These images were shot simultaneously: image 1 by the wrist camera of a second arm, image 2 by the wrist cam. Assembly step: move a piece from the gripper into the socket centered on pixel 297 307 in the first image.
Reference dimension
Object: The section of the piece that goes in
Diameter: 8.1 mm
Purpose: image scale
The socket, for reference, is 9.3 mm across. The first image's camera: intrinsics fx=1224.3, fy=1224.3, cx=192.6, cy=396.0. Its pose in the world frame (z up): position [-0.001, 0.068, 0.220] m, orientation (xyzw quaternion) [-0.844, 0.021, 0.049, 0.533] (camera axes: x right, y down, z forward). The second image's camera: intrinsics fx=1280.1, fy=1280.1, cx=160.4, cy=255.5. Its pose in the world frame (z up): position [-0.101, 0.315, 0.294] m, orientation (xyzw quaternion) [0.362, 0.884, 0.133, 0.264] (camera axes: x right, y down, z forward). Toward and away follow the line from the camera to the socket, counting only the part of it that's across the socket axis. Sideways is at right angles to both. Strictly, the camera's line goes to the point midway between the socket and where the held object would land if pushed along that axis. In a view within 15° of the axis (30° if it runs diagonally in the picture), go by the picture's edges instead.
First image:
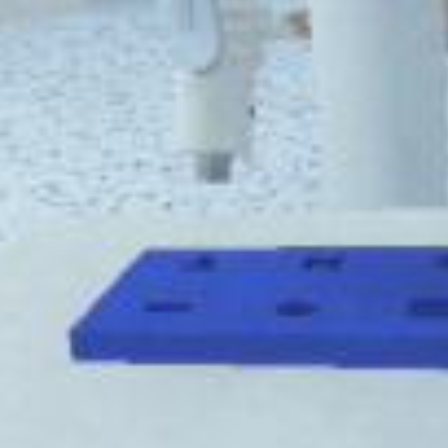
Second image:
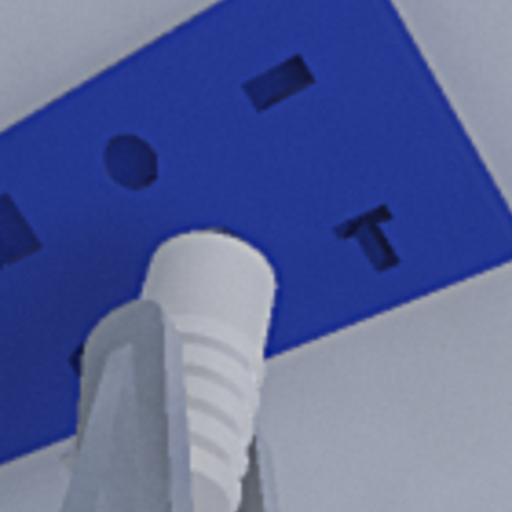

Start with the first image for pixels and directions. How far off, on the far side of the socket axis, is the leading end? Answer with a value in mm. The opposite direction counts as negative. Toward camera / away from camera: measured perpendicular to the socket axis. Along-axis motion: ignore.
17

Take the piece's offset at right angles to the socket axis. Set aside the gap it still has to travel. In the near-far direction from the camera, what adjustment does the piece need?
Move it nearer the camera.

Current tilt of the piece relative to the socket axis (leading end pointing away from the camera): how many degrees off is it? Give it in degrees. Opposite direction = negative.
-18

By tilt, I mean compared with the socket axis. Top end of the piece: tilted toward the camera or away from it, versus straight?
Away

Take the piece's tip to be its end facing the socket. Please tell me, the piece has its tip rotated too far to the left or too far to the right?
Too far to the left.

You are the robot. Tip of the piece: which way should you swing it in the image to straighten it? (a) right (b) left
a

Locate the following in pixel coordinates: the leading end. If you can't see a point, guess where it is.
x=212, y=182

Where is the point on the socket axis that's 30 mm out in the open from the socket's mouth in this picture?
x=287, y=168

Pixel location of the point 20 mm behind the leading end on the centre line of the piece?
x=215, y=88

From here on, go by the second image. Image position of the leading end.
x=220, y=247

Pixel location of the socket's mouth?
x=129, y=163

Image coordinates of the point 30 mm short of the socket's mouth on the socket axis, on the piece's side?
x=44, y=243

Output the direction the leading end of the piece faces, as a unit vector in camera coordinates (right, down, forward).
[0.20, -0.69, 0.70]

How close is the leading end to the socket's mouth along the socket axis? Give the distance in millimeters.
24 mm

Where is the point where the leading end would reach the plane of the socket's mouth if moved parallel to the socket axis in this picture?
x=272, y=180

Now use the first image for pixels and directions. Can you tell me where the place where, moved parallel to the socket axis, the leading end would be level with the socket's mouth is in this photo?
x=223, y=286

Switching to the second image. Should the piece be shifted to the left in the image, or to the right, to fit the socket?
It should be shifted to the left.

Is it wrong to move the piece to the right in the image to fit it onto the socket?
Yes
